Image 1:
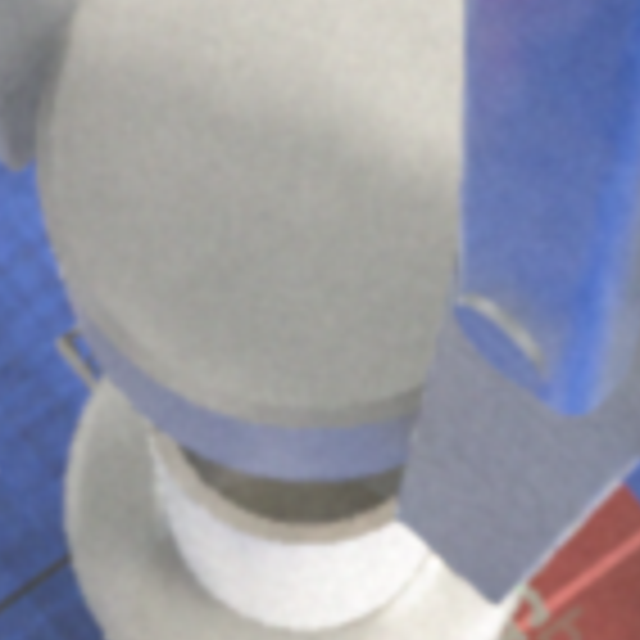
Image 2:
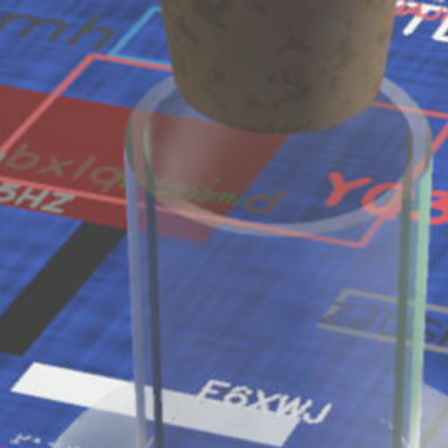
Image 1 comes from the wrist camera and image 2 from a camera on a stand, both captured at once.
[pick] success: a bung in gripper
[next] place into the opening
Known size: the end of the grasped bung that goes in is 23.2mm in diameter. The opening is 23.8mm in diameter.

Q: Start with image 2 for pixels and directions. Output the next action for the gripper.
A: It's lined up and straight, so slide it straight in.
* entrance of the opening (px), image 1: (308, 380)
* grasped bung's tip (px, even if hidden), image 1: (308, 352)
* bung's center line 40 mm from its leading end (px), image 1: (314, 151)
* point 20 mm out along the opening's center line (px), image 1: (311, 301)
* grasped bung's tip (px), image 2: (278, 71)
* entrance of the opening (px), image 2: (279, 140)
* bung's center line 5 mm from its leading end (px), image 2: (278, 22)
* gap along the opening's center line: 7.3 mm
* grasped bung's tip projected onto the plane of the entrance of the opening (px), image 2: (278, 140)
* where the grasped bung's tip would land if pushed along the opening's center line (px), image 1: (307, 379)
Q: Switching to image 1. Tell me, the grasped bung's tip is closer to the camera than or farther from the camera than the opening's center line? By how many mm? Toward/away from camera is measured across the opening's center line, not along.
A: farther, 0.1 mm
